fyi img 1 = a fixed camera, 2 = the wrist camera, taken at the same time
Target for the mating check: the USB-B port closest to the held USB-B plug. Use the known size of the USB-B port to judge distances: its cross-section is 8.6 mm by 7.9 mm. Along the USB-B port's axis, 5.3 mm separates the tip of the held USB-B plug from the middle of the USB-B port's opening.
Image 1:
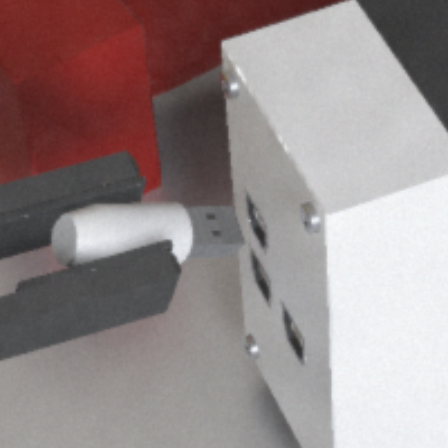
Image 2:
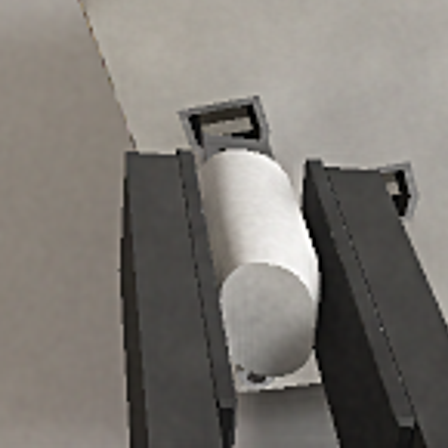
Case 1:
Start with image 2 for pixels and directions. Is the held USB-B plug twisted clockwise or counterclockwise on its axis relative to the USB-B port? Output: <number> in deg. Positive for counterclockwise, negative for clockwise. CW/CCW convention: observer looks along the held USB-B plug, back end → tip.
-19

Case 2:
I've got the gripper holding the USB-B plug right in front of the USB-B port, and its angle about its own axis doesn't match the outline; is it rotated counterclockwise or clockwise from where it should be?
It's rotated 19° clockwise from where it should be.

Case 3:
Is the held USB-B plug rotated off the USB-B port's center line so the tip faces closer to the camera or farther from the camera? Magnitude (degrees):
25° farther

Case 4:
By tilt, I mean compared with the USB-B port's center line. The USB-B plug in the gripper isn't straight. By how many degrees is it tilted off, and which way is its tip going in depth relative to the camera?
25°, tip away from the camera

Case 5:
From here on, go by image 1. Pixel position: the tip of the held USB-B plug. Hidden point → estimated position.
(230, 234)

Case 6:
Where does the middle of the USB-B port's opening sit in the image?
(257, 224)

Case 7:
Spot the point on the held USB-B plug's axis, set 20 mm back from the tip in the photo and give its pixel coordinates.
(137, 237)

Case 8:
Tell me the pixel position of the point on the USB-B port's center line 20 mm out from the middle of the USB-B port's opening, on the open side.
(157, 258)

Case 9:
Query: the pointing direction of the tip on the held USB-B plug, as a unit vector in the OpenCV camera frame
[0.88, -0.04, 0.47]

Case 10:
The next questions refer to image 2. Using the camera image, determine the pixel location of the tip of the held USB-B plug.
(234, 165)

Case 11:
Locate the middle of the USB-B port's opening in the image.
(227, 132)

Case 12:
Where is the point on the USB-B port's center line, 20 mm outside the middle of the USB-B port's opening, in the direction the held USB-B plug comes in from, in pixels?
(253, 269)

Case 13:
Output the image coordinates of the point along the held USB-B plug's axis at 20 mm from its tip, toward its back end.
(249, 240)

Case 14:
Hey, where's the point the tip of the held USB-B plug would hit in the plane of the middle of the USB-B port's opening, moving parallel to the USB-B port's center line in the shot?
(227, 133)

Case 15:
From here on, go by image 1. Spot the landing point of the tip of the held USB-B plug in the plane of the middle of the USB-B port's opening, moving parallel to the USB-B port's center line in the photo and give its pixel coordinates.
(257, 225)

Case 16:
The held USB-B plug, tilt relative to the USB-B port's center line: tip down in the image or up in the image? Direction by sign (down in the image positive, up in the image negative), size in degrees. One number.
14
